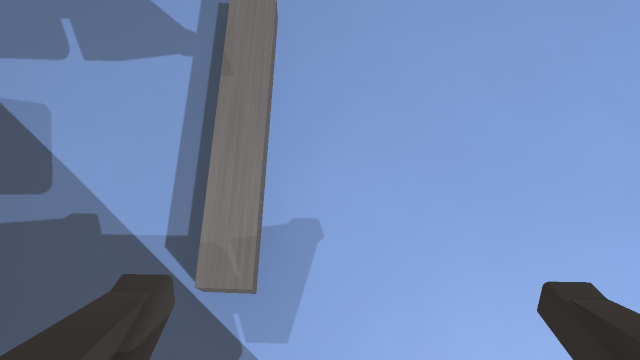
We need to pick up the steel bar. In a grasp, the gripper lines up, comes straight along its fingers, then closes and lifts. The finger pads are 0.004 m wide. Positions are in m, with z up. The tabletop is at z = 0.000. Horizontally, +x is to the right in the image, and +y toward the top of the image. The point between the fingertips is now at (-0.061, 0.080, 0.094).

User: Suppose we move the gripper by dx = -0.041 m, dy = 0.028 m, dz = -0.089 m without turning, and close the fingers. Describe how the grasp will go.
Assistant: It's held firmly, and lifts cleanly.

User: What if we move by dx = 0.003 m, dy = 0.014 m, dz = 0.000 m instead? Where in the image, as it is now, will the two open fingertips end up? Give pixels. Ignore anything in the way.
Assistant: (197, 216) and (541, 224)

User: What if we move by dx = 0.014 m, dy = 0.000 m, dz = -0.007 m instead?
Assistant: (256, 294) and (590, 300)
